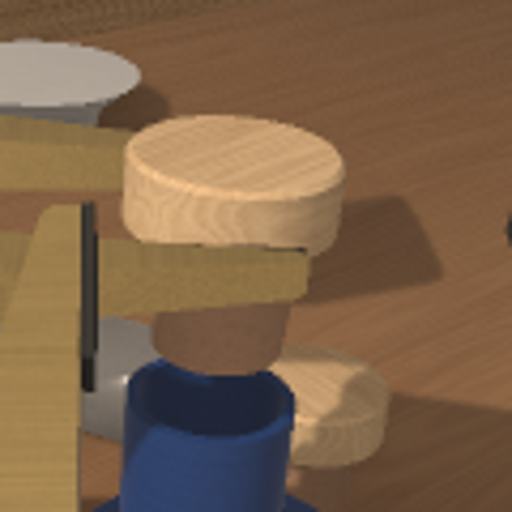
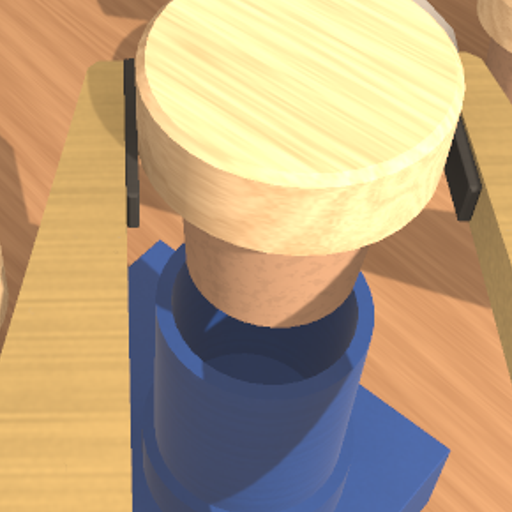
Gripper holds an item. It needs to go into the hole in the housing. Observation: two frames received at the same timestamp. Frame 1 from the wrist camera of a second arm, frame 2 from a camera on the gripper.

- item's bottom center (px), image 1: (216, 342)
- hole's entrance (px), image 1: (210, 396)
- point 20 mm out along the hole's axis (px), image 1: (220, 295)
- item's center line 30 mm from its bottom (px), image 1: (233, 179)
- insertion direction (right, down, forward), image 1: [-0.03, 0.88, 0.47]
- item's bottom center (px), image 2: (271, 255)
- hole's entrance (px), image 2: (263, 302)
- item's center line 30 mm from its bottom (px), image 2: (293, 91)
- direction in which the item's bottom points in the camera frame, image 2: [0.04, 0.68, 0.73]
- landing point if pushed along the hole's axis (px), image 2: (264, 302)
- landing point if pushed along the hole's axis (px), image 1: (210, 396)
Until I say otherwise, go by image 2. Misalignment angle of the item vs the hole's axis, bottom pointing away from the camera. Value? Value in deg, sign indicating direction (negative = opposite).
0
